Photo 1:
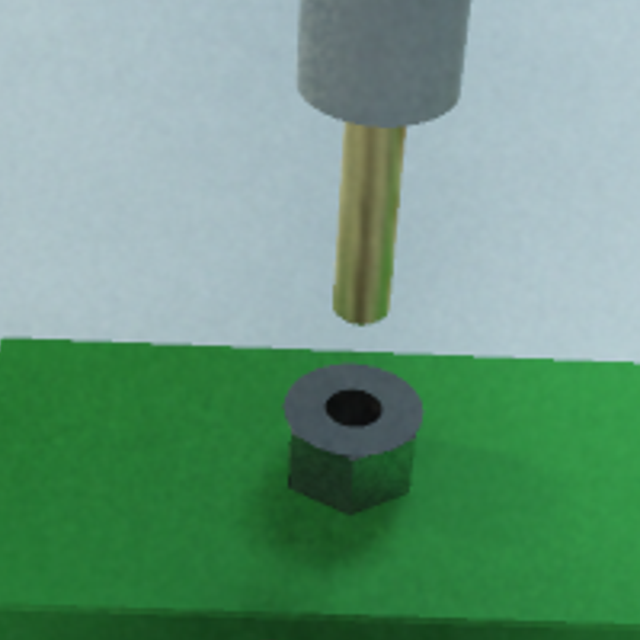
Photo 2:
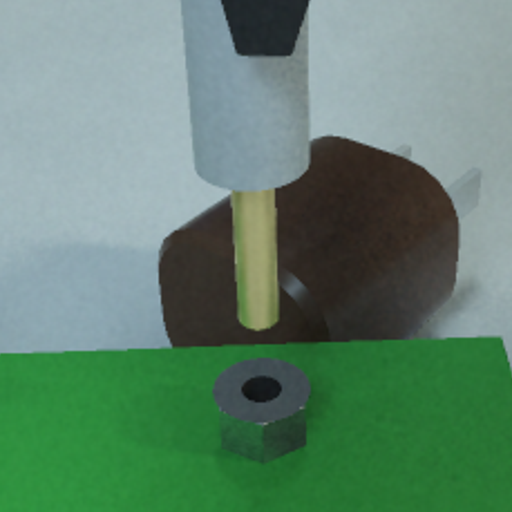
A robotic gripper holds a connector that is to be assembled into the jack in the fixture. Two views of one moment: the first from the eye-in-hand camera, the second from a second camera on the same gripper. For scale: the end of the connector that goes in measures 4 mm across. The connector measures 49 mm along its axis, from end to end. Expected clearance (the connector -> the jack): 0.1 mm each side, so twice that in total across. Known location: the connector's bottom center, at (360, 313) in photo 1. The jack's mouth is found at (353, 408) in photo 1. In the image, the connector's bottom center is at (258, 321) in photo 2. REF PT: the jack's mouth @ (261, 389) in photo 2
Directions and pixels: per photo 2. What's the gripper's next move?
It's lined up and straight, so slide it straight in.
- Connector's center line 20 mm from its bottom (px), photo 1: (380, 55)
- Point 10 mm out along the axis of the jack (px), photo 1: (362, 299)
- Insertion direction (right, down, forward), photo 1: [-0.06, 0.77, 0.63]
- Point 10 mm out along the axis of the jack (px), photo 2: (258, 312)
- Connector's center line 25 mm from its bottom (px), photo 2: (248, 88)
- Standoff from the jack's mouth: 0.009 m
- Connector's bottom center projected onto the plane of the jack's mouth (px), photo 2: (261, 388)
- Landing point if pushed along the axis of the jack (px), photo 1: (353, 409)
